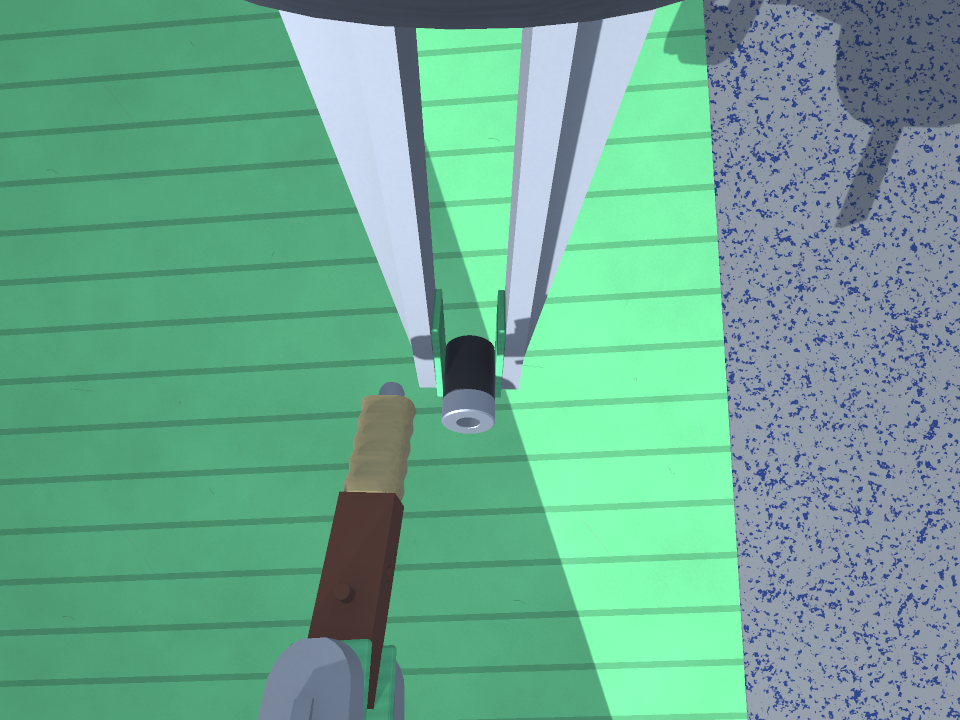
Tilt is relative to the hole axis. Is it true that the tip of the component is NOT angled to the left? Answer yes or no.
yes

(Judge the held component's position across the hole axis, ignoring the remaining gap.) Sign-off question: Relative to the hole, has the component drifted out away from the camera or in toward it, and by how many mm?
In toward the camera, 18 mm

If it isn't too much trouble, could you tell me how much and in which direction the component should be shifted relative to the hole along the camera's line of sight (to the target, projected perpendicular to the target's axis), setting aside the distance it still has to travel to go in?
18 mm away from the camera

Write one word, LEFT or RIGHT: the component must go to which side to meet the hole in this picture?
RIGHT
